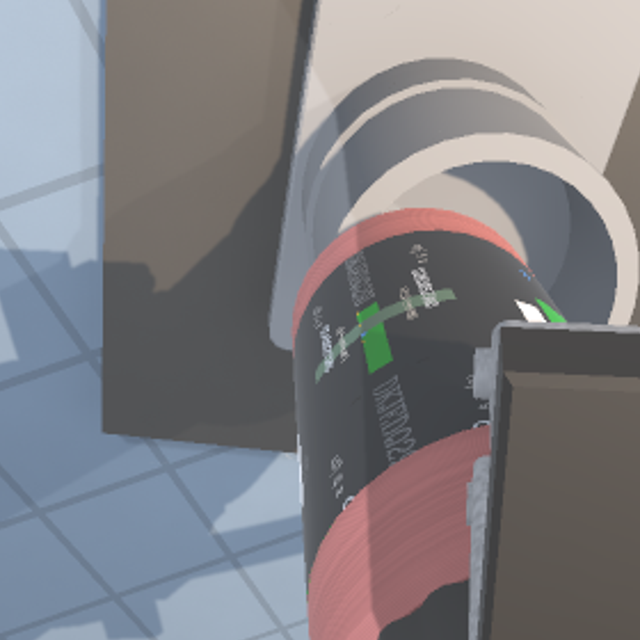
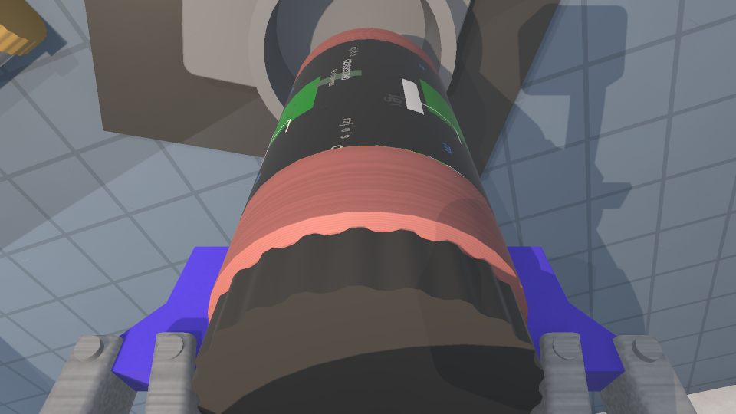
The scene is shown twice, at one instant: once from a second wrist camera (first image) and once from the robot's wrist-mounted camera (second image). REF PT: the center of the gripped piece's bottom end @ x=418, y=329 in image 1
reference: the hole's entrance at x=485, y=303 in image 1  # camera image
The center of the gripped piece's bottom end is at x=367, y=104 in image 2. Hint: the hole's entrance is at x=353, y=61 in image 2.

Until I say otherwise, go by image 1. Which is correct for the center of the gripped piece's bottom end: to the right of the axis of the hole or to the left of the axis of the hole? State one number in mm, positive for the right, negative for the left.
-18
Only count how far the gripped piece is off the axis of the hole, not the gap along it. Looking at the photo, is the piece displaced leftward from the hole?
Yes
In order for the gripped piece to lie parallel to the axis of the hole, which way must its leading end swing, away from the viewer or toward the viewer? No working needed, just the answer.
Toward
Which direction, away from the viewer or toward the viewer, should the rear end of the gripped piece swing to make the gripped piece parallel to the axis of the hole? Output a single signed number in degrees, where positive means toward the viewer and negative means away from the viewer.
-3
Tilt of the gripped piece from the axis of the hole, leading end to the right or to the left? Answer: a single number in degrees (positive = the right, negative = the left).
-1
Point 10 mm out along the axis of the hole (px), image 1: x=494, y=322
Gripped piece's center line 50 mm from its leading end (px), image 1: x=456, y=437
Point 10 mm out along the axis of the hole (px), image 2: x=354, y=69
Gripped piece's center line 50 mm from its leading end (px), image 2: x=367, y=166
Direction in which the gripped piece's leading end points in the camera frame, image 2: [0.00, -0.59, 0.81]
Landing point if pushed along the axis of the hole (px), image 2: x=367, y=102
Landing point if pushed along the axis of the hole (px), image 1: x=417, y=326
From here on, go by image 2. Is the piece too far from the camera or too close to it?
Too far from the camera, by 18 mm.
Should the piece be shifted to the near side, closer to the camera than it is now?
Yes
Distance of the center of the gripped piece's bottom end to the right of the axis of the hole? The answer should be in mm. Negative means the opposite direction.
4
